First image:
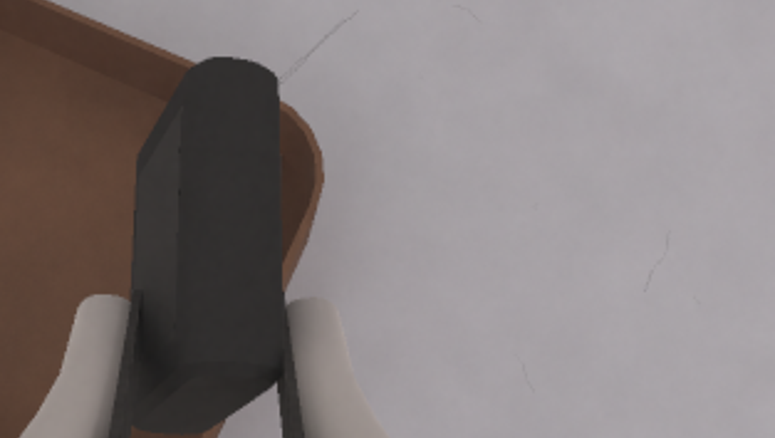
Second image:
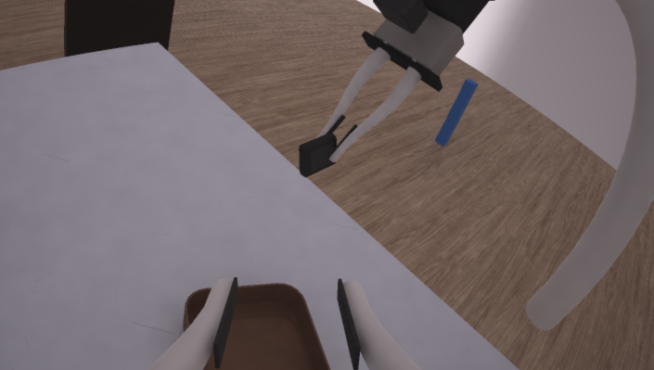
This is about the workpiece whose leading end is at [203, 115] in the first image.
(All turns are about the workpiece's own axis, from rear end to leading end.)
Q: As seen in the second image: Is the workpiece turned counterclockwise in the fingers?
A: Yes
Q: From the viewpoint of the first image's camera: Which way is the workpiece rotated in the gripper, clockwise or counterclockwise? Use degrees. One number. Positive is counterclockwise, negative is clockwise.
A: -17.2
